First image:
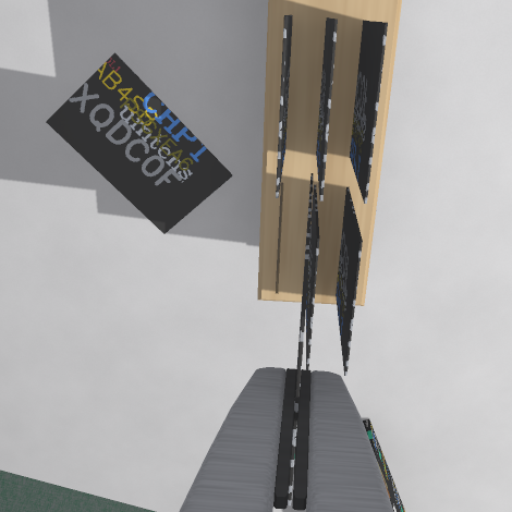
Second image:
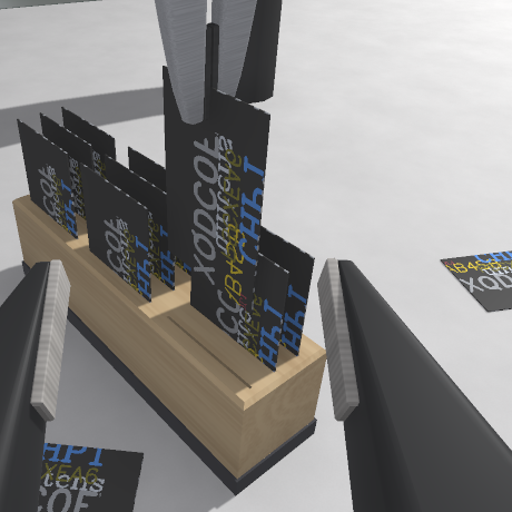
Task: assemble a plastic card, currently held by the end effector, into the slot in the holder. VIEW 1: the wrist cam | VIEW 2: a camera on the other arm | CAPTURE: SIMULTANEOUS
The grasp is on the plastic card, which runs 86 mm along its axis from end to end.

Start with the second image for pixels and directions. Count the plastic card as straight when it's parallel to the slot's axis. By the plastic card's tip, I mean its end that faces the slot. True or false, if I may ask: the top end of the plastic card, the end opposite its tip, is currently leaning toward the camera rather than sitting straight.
True
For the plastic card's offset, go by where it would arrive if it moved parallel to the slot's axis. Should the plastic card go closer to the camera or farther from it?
Closer
